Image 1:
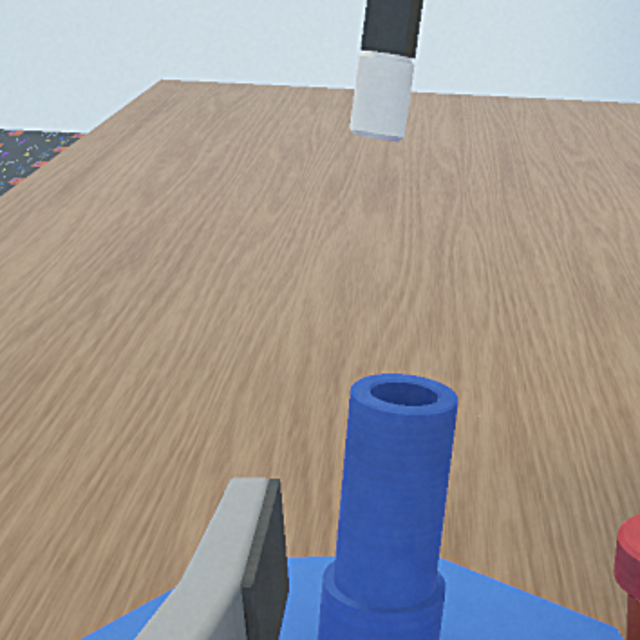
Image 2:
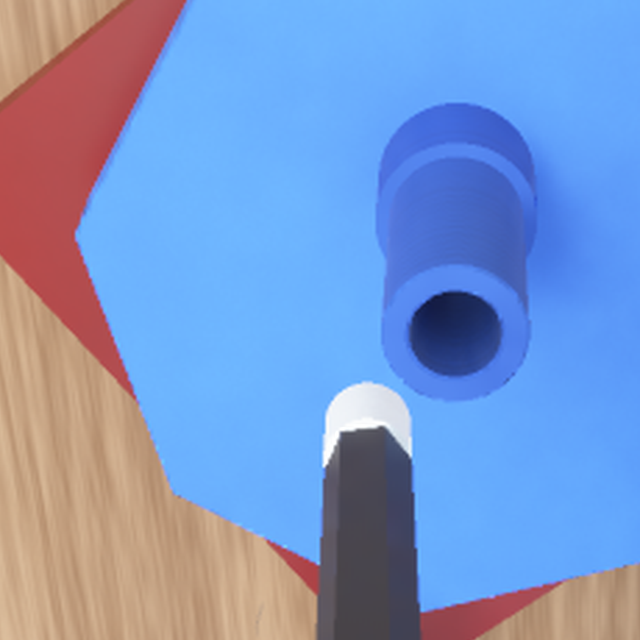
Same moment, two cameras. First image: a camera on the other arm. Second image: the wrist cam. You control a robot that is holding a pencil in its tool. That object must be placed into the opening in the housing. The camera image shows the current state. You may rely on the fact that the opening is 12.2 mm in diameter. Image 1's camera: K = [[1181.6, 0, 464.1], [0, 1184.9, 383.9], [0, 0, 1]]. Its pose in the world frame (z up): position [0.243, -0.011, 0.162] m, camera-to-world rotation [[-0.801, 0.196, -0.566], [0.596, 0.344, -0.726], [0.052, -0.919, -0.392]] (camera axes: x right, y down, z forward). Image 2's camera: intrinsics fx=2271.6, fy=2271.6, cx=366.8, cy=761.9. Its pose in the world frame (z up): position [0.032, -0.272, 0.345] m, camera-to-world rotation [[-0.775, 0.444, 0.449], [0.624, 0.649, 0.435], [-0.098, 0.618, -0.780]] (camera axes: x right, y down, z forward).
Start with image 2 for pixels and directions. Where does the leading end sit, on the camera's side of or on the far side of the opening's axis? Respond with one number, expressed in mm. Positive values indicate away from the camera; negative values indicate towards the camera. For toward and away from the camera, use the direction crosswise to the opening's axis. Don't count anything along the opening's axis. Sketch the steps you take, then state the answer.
Image 2: leading end at (367, 420), opening at (455, 336)
Image 1: leading end at (376, 138), opening at (404, 392)
Let g be the gap along the axis, d the offset away from image 2's camera, and s the offset to the right in image 2
s ≈ -10.2 mm
In image 2 it looks 9.5 mm out along the axis: 0.42 g + 0.91 d + 0.04 s = 9.5
In image 1 it looks 43.3 mm out along the axis: 0.93 g - 0.36 d - 0.02 s = 43.3
Solving: g = 42.9 mm, d = -8.9 mm
Answer: -8.9

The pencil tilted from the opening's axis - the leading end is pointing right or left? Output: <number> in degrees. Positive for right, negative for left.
-2

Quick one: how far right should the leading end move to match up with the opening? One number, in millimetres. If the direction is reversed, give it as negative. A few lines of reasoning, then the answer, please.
Leading end at (367, 420), opening at (455, 336)
Gap along the axis ≈ 42.7 mm
Pushed straight in, it lands at (379, 269)
Its miss has a component of 78.5 px left
Scale that way ≈ 7.69 px/mm
Offset = 78.5 / 7.69 = 10.2 mm
Answer: 10.2

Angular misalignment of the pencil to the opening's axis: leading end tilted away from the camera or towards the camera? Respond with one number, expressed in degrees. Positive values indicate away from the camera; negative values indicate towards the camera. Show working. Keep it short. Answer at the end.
If it were straight, the pencil would be seen about 27° from end-on
It's seen about 19° from end-on
Its tail end leans 27 - 19 = 8° towards the camera, so its leading end points away from the camera
Answer: 8
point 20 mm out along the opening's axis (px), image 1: (416, 284)
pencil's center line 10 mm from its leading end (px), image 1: (384, 79)
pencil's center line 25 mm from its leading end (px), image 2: (368, 500)
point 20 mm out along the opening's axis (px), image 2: (454, 404)
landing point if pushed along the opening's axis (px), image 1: (355, 368)
